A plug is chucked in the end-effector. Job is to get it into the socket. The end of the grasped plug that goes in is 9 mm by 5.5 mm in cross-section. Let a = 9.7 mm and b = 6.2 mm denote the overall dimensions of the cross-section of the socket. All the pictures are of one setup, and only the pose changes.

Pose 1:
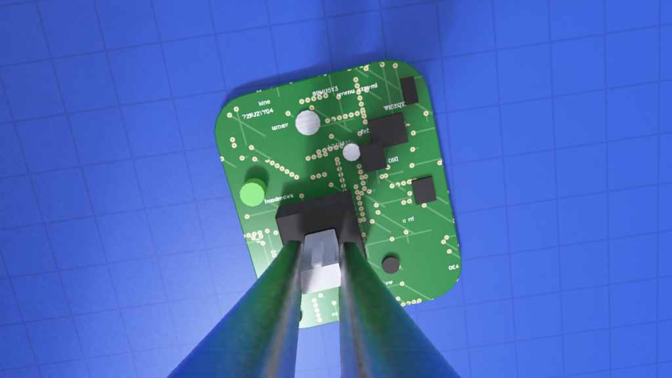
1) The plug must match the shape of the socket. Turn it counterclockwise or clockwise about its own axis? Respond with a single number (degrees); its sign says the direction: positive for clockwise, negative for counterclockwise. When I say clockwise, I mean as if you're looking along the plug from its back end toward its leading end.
0
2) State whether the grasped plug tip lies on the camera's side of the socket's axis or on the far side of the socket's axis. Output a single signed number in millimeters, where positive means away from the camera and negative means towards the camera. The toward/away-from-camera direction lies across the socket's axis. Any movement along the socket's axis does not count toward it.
0.0
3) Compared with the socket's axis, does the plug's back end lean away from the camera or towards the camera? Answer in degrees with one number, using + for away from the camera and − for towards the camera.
0
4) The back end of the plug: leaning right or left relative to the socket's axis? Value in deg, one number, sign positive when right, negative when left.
0
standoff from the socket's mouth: 0.2 mm

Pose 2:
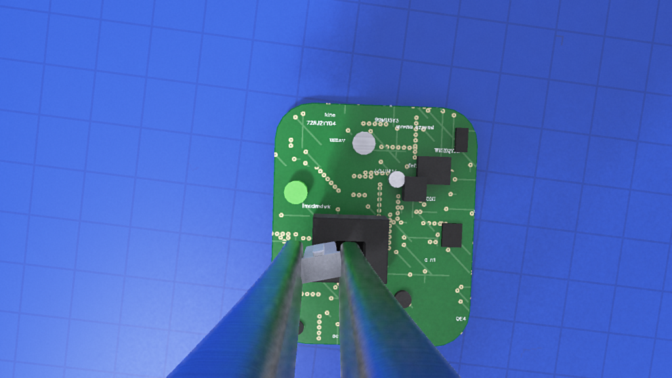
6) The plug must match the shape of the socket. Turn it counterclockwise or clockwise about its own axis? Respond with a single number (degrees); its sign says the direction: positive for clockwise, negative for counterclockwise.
12
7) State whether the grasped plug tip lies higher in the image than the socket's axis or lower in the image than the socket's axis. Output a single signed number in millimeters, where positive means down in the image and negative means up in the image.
-0.1
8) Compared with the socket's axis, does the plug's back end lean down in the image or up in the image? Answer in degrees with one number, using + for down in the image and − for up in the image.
-2
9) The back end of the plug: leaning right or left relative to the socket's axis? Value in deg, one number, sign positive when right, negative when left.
0
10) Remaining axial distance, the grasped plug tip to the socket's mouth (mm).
Unclear from nearly end-on: about 0 to 6 mm. A look from the side would settle it.

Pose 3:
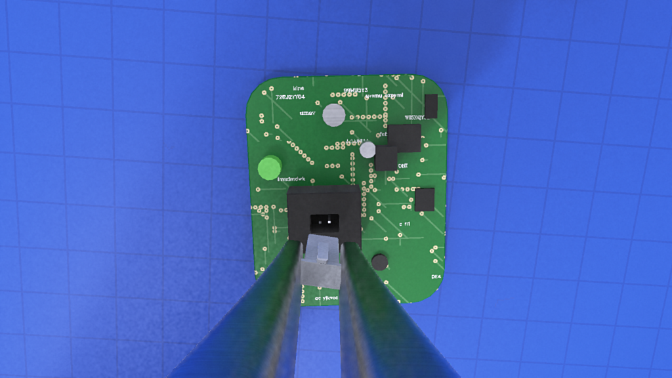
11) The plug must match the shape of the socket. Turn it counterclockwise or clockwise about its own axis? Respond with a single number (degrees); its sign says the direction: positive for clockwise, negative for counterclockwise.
-10
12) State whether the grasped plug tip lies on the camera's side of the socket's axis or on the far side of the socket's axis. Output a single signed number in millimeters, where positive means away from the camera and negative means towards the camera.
3.3
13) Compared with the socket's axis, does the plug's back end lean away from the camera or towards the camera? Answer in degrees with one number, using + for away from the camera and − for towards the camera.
-2
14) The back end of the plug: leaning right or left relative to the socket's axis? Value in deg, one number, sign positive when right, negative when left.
0
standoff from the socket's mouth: 11.7 mm

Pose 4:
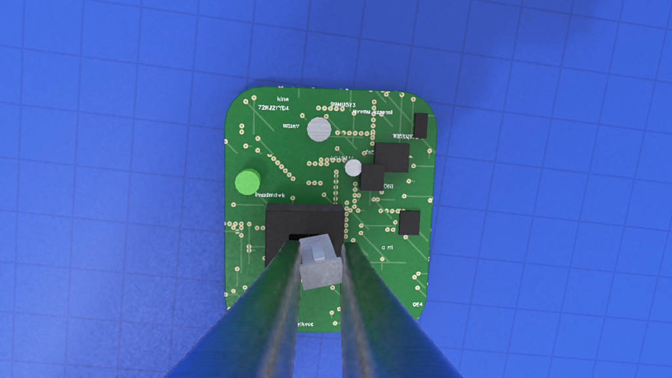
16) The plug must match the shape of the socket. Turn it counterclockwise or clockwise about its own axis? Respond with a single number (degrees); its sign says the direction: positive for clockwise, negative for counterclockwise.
11
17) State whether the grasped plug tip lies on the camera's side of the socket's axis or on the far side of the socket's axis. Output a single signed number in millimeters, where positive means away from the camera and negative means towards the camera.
0.6
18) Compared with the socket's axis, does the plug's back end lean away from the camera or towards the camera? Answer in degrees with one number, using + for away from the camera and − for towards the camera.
0
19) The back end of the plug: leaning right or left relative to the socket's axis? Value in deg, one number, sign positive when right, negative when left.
2
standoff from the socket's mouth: 0.3 mm

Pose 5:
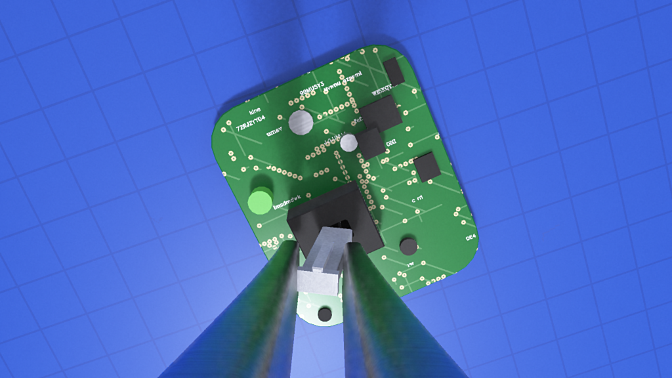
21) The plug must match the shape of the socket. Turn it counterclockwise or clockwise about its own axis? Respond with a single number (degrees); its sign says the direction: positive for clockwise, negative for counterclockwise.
-26
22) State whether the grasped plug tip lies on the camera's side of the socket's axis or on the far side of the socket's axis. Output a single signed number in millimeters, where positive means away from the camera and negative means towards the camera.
0.0
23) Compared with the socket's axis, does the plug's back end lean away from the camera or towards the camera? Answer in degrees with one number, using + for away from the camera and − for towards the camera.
4
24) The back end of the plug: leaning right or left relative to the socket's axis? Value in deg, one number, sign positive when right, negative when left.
-14
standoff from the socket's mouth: 2.1 mm

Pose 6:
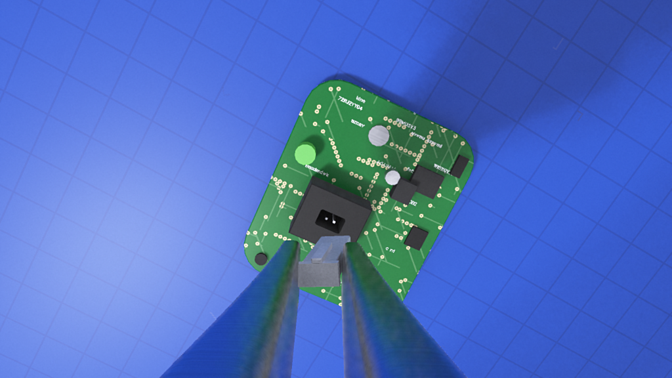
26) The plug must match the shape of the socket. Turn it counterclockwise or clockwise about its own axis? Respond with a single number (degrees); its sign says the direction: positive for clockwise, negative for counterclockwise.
30
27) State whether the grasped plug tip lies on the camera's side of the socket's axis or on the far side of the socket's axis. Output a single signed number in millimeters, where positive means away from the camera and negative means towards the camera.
-1.9
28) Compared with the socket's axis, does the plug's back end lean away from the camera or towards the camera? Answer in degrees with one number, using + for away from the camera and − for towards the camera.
-5
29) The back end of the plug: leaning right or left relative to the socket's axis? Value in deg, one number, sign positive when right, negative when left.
-10
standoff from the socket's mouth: 28.8 mm

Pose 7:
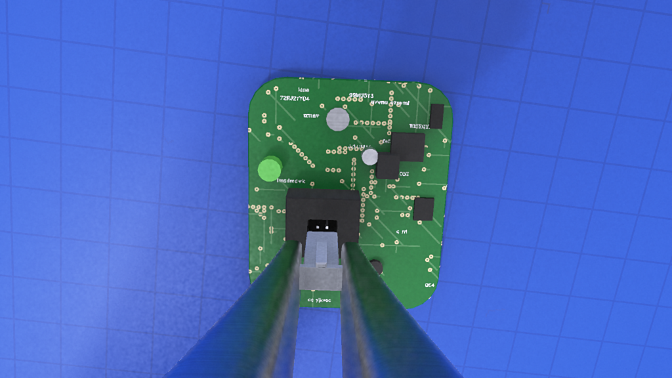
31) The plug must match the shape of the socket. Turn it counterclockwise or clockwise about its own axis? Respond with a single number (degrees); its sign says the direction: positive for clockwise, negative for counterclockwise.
0
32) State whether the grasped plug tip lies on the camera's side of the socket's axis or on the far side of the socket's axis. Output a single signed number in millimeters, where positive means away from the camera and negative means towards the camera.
0.0
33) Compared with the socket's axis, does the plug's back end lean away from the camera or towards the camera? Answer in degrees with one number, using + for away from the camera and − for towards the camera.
0
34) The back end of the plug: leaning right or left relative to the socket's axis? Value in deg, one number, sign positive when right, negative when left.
0
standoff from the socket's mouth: 10.6 mm

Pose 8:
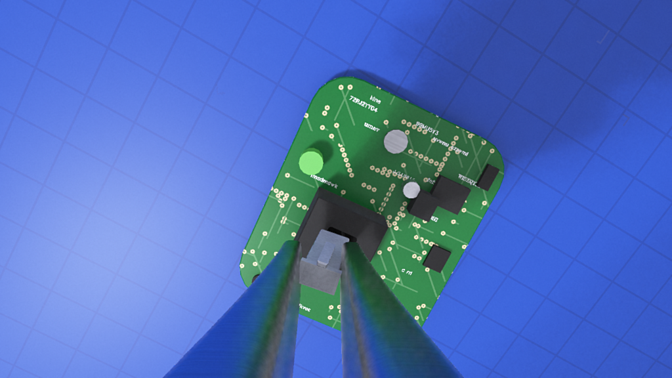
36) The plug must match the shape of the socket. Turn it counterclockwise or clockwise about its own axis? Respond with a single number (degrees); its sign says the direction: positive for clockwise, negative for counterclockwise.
8
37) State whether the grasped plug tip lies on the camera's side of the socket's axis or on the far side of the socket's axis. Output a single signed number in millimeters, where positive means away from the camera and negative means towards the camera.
-1.1
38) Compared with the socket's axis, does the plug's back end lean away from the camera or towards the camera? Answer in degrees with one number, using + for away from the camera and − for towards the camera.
-2
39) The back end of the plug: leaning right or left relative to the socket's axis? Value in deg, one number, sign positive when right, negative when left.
-8
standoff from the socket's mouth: 3.6 mm
